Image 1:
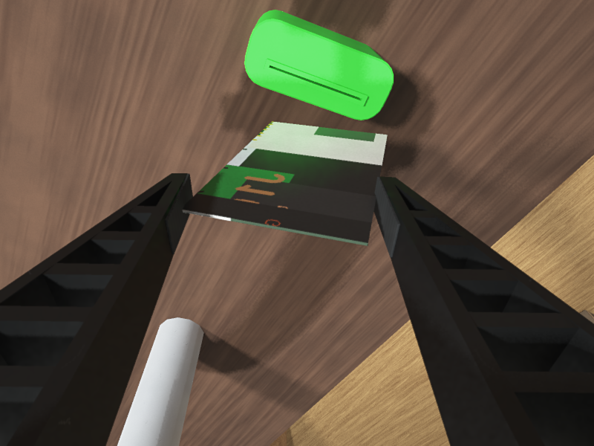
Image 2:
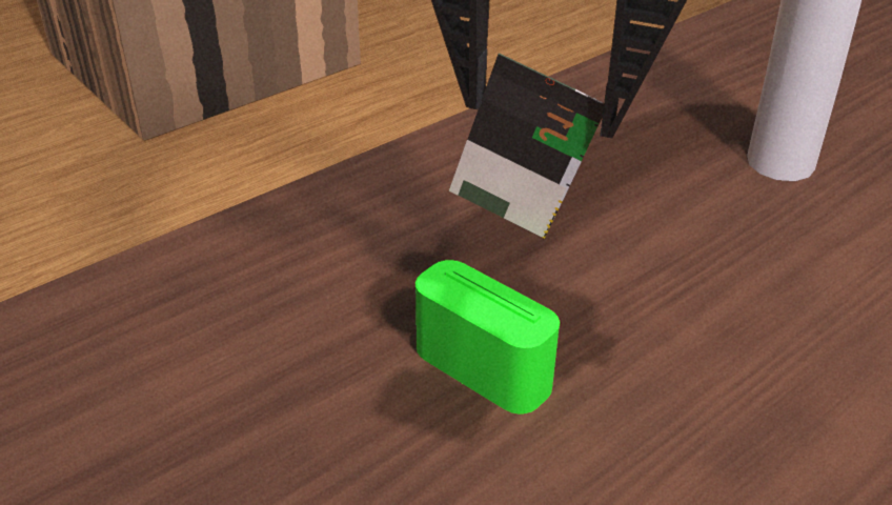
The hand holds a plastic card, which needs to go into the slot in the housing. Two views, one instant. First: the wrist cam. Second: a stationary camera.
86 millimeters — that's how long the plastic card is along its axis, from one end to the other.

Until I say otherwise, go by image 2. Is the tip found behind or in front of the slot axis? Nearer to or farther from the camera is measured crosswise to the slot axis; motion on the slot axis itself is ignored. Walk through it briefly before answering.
Image 2: tip at [496, 214], slot at [492, 292]
Image 1: tip at [327, 128], slot at [316, 83]
Let g be the gap along the axis, d the offset away from image 2's camera, and s the offset to the right in image 2
s ≈ 0.3 mm
In image 2 it looks 39.8 mm out along the axis: 0.76 g + 0.65 d = 39.8
In image 1 it looks 20.4 mm out along the axis: 0.25 g + 0.97 d = 20.4
Solving: g = 44.1 mm, d = 9.7 mm
So: behind

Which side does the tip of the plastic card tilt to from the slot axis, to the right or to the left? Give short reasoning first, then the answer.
Tip at [496, 214]
50 mm back along its center line: [527, 139]
If it were straight, that would be at [500, 128]
The difference has a component of 27.1 px to the right
At about 2.13 px/mm, that's 27.1 / 2.13 = 12.7 mm
Its back end leans asin(12.7 / 50) = 15° that way, so its tip points to the left
So: left

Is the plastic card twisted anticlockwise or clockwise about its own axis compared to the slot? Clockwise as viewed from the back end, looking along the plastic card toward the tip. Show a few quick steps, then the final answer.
Across its tip, its midline runs from [451, 191] to [542, 236]
Matched to the slot, that would run from [459, 184] to [535, 244]
So it's rolled about 18° anticlockwise
So: anticlockwise

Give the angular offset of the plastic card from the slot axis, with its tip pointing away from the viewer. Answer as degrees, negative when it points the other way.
7
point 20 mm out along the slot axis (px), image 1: [319, 93]
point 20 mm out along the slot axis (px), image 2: [493, 263]
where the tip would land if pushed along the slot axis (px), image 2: [493, 281]
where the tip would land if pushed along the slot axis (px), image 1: [320, 100]
